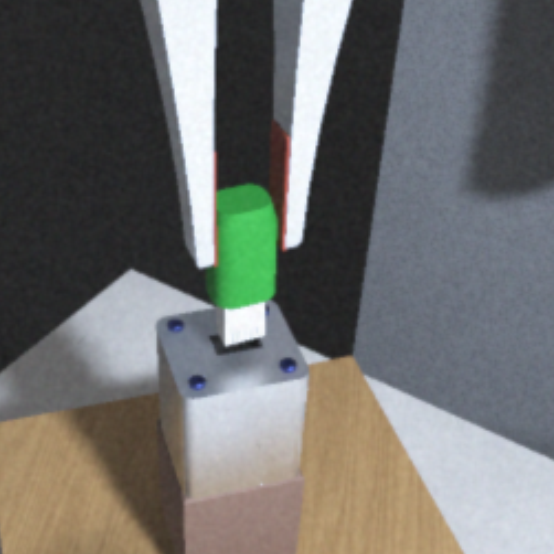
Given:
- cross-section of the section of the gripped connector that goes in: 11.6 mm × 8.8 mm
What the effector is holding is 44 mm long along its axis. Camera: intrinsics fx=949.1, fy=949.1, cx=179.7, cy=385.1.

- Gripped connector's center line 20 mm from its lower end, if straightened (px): [242, 276]
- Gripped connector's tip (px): [240, 333]
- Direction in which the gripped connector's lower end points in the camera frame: [0.04, 0.71, 0.70]
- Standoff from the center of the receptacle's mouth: 0.0064 m
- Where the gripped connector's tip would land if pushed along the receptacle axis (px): [240, 351]
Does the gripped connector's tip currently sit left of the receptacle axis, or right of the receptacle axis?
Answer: Right
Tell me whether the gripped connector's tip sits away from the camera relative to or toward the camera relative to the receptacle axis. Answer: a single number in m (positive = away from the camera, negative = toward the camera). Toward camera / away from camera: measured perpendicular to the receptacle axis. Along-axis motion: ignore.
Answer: -0.0039
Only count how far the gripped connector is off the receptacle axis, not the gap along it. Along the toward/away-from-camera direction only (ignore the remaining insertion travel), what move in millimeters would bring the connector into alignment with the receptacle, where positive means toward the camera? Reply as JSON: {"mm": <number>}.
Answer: {"mm": -3.9}
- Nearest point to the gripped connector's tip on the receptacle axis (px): [236, 324]
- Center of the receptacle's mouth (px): [236, 341]
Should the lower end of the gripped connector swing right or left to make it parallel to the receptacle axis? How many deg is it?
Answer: 1° left
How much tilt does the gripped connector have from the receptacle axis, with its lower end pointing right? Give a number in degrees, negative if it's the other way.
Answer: 1
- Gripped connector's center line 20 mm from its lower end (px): [240, 276]
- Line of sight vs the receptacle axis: 48°
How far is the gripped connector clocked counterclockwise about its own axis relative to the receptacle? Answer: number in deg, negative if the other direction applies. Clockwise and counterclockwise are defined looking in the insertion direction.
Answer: 4
